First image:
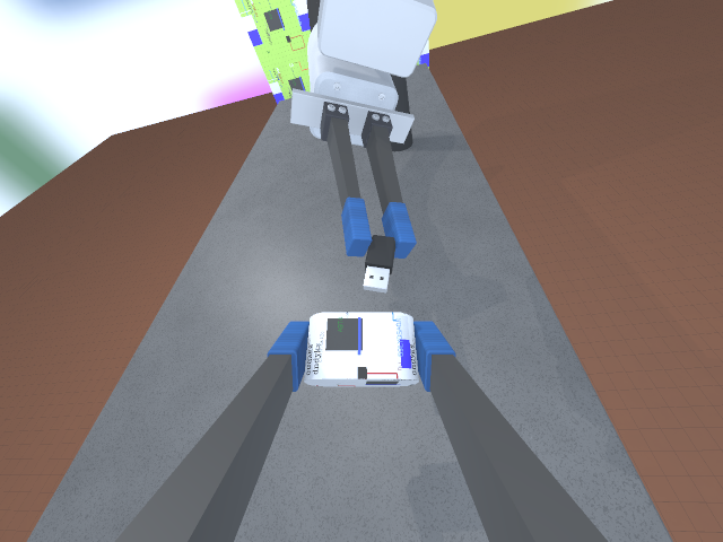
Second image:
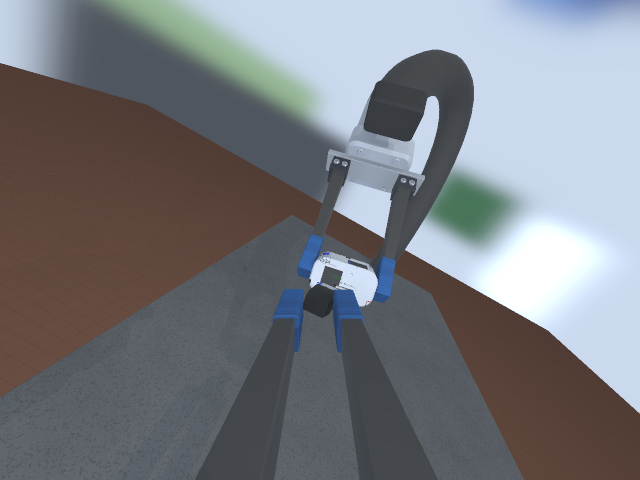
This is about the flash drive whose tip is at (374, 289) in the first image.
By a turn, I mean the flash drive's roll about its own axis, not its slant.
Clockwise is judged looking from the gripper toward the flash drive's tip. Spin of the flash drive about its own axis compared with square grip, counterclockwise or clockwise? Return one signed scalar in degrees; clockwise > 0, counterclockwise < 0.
18
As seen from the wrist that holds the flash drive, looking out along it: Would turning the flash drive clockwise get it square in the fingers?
No
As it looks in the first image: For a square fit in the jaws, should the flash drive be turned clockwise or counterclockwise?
Clockwise
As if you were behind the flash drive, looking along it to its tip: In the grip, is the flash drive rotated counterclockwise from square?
No
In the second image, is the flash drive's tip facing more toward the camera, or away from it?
Away
